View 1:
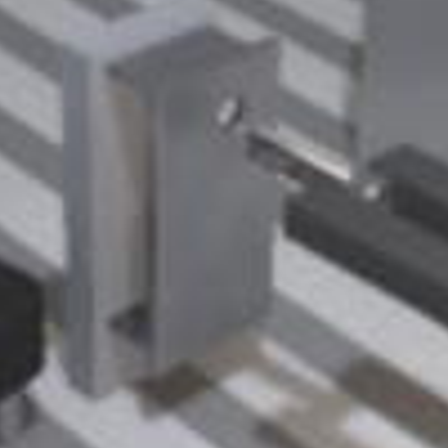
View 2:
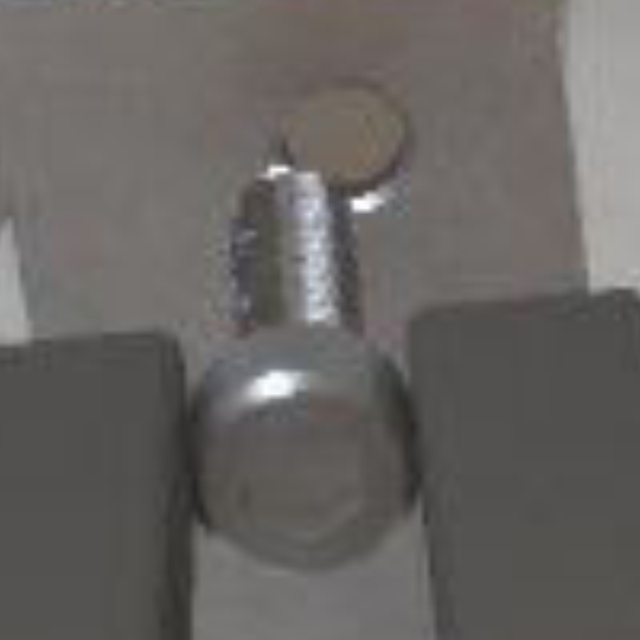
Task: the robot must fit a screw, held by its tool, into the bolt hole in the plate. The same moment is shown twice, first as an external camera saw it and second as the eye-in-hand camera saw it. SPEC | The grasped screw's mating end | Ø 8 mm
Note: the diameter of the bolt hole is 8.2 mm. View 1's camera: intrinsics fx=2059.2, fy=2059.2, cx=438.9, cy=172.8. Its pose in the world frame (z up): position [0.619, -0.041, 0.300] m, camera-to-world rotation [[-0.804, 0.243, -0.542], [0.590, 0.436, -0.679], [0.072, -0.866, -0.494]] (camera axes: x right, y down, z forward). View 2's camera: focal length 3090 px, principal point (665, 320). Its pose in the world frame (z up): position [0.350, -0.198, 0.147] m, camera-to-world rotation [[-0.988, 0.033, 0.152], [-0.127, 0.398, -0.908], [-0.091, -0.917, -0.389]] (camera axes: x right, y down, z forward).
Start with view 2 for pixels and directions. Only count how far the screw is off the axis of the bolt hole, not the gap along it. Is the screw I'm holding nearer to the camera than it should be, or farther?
It's farther than it should be.
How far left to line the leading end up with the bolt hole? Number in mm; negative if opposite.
-3.3
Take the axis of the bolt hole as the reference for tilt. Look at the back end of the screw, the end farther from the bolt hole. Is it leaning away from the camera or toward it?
Away
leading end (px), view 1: (254, 140)
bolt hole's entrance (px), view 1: (234, 115)
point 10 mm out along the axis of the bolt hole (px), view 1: (265, 131)
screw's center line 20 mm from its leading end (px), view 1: (321, 176)
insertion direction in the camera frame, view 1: [-0.76, -0.37, 0.54]
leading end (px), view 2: (293, 219)
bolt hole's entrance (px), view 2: (343, 146)
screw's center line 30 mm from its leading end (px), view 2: (301, 425)
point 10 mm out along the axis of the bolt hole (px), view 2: (344, 197)
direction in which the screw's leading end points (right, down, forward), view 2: [-0.12, -0.41, 0.90]
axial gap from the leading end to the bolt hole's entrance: 9.9 mm
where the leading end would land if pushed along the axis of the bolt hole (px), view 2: (294, 167)
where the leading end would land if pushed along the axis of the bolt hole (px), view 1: (223, 124)
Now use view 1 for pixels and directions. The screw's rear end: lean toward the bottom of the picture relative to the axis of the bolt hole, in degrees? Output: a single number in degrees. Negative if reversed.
1
